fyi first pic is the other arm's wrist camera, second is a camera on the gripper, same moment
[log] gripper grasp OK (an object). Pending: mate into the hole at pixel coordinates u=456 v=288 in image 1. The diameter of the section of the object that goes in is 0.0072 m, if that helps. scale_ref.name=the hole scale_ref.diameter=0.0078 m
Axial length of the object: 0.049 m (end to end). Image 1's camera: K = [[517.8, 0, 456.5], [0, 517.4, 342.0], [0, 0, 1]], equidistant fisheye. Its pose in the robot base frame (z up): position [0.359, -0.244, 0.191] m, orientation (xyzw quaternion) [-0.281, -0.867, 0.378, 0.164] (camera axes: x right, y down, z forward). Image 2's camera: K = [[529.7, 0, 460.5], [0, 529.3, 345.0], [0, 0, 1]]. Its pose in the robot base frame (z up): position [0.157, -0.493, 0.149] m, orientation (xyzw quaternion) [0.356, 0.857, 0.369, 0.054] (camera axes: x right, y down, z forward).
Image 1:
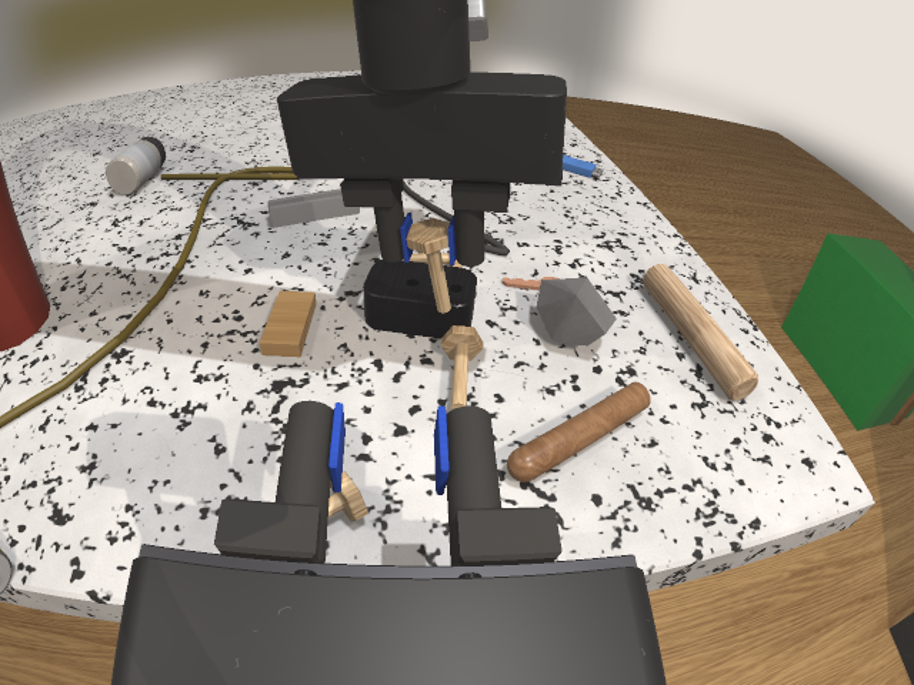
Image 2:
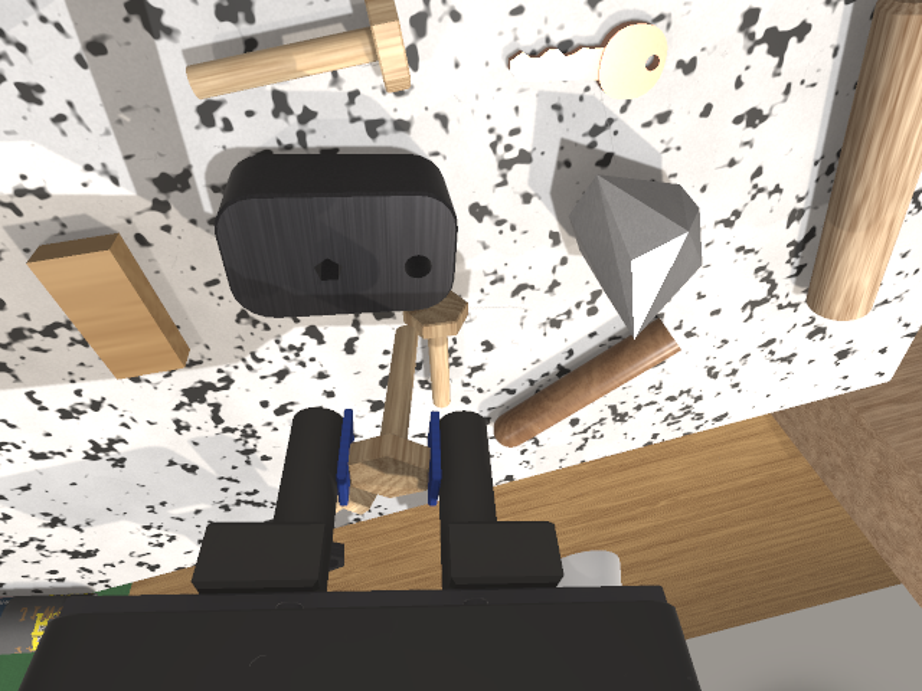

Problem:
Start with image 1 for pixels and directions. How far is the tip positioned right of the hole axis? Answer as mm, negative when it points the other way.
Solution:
-5.5

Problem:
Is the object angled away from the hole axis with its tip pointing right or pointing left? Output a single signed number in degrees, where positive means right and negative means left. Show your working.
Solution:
Tip at (444, 308)
30 mm back along its center line: (435, 262)
If it were straight, that would be at (447, 259)
The difference has a component of 12.2 px left
At about 2.07 px/mm, that's 12.2 / 2.07 = 5.9 mm
Its rear end leans asin(5.9 / 30) = 11° that way, so its tip points right
Answer: 11

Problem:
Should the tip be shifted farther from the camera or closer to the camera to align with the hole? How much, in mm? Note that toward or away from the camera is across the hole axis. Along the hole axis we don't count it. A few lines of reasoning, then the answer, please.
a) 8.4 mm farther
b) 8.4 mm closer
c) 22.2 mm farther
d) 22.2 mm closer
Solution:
Image 1: tip at (444, 308), hole at (456, 288)
Image 2: tip at (407, 333), hole at (418, 266)
Let g be the gap along the axis, d the offset away from image 1's camera, and s the offset to the right in image 1
s ≈ -5.5 mm
In image 1 it looks -10.9 mm out along the axis: 0.82 g + 0.58 d + 0.01 s = -10.9
In image 2 it looks 19.2 mm out along the axis: 0.57 g - 0.82 d + 0.07 s = 19.2
Solving: g = 2.5 mm, d = -22.2 mm
Answer: c

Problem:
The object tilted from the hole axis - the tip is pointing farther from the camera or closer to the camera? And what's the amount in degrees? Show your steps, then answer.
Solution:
Tip at (444, 308)
30 mm back along its center line: (435, 262)
If it were straight, that would be at (447, 259)
The difference has a component of 2.7 px closer to the camera
At about 1.11 px/mm, that's 2.7 / 1.11 = 2.4 mm
Its rear end leans asin(2.4 / 30) = 5° that way, so its tip points farther from the camera
Answer: 5 degrees farther
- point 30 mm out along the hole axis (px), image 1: (460, 241)
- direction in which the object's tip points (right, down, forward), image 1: [0.13, 0.69, 0.71]
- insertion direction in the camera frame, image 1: [-0.07, 0.75, 0.66]
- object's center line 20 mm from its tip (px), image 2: (400, 384)
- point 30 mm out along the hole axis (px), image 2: (432, 336)
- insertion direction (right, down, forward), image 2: [-0.17, -0.67, 0.72]
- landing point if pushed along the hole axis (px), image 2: (406, 328)
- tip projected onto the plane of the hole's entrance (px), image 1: (443, 312)

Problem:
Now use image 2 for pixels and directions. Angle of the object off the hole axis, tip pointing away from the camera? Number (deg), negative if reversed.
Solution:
-4

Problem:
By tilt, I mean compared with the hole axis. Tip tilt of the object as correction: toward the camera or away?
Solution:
As correction, the tip should be tilted 4° away from the camera.
